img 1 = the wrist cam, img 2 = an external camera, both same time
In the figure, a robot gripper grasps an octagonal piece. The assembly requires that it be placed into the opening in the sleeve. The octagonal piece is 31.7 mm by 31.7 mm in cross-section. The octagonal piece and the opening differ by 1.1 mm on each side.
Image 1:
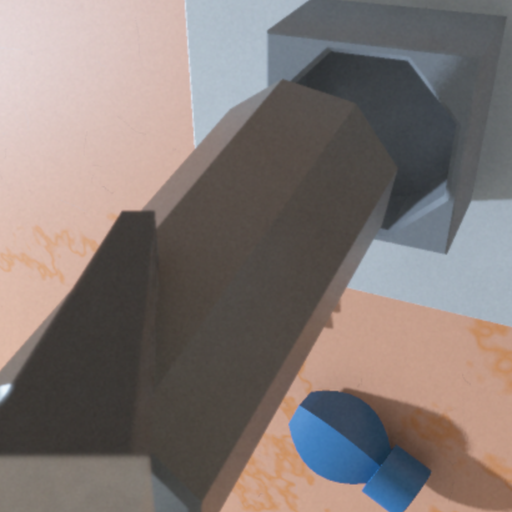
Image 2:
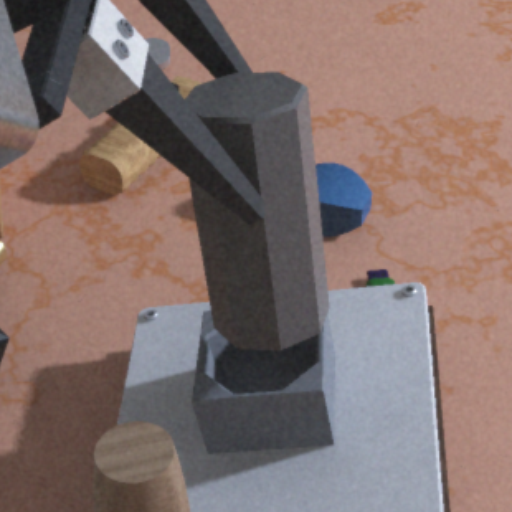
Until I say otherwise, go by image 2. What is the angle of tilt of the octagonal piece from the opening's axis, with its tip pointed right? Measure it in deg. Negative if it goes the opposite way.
-5

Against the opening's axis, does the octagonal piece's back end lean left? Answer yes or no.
No

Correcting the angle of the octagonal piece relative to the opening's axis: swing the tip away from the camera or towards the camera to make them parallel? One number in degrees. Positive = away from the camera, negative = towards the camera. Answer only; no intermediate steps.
10

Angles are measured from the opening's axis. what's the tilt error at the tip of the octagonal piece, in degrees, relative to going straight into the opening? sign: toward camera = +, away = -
+10°

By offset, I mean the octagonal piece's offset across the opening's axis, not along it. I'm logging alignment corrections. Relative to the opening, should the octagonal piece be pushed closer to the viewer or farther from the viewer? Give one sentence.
It should be pushed farther from the viewer.

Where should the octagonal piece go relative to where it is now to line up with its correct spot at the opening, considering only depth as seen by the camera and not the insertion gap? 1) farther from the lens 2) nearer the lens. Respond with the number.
1
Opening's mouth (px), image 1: x=359, y=148
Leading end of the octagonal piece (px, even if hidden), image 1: x=309, y=163
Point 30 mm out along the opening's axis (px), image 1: x=301, y=222
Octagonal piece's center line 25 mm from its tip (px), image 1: x=247, y=251
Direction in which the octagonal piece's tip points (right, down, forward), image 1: [0.45, -0.70, 0.56]
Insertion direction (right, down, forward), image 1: [0.43, -0.58, 0.70]
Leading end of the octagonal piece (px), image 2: x=272, y=321
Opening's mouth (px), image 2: x=260, y=348
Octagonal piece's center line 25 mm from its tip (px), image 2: x=262, y=246
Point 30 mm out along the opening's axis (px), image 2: x=241, y=274
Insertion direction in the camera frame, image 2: [0.18, 0.71, 0.68]
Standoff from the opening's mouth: 11.8 mm
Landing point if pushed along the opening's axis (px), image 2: x=278, y=349
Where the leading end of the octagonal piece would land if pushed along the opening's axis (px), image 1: x=331, y=138

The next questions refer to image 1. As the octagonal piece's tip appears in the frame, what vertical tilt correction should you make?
Tip tilted down

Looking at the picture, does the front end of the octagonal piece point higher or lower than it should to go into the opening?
higher

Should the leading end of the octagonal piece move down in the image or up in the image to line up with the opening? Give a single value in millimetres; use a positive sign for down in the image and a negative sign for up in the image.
0.9

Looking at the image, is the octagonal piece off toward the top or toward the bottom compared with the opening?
It's off toward the top of the image.
